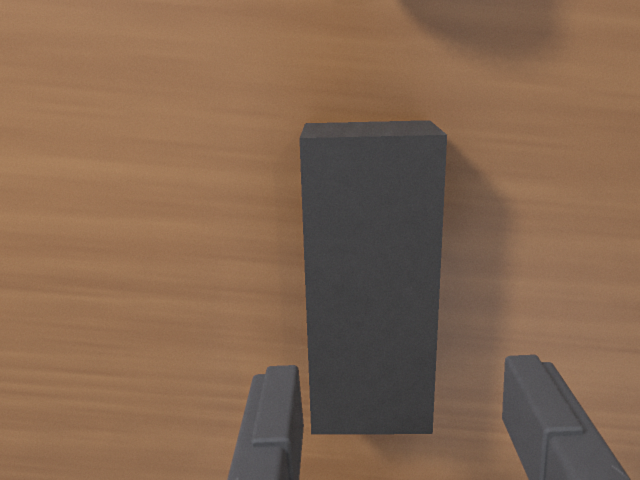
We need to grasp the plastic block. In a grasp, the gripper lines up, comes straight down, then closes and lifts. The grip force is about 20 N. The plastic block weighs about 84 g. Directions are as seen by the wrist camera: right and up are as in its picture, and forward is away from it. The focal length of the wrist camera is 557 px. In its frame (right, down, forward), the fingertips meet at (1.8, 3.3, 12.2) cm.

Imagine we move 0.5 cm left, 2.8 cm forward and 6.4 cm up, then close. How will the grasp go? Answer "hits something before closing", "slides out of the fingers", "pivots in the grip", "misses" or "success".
success
